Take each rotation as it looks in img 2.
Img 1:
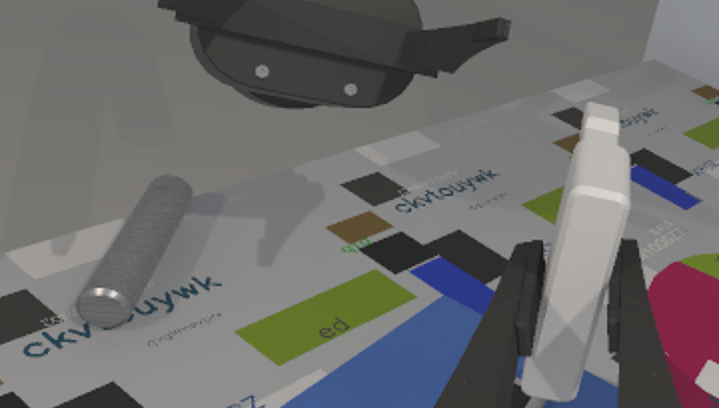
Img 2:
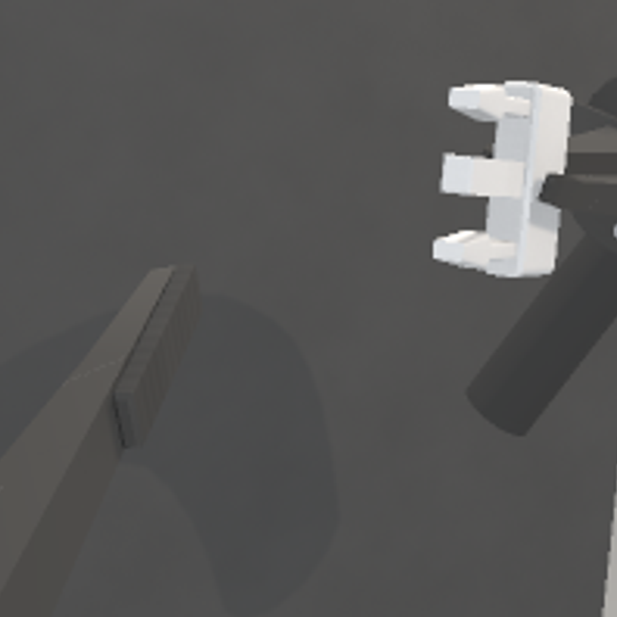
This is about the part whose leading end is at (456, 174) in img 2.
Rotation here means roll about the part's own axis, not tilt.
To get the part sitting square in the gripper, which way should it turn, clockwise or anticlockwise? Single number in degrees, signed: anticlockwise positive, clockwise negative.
-16
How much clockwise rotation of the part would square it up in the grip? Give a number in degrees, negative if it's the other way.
16
